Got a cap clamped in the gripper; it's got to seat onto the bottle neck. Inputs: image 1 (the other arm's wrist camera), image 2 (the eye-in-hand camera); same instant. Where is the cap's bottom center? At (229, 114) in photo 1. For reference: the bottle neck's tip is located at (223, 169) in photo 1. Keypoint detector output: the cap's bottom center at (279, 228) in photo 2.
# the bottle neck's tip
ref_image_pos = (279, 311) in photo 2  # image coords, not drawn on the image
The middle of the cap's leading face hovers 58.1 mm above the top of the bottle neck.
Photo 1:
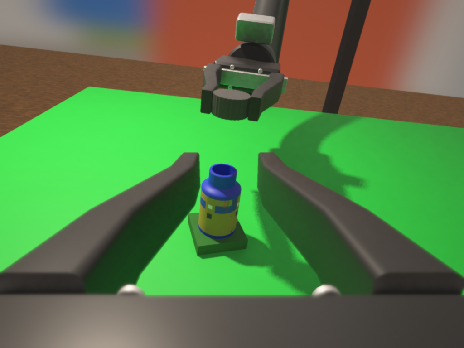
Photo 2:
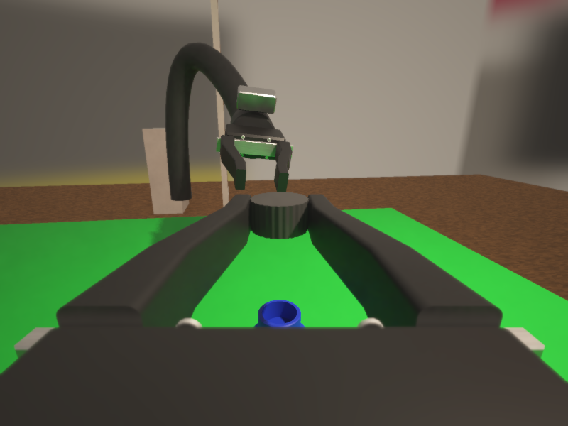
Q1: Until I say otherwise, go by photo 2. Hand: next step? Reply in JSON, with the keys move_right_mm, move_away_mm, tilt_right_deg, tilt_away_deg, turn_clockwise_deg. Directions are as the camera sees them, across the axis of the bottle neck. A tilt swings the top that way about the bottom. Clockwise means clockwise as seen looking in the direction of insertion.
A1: {"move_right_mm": -0.1, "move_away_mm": -0.1, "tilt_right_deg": 0, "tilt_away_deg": 0, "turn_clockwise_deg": 0}
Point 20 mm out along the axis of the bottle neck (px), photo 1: (225, 151)
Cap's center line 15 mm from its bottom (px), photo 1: (231, 97)
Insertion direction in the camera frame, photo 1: [-0.11, 0.87, 0.49]
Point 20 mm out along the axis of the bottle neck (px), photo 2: (279, 284)
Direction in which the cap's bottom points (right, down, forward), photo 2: [0.00, 0.96, 0.30]
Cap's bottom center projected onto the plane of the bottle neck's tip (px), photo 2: (279, 311)
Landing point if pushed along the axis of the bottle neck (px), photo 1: (223, 169)
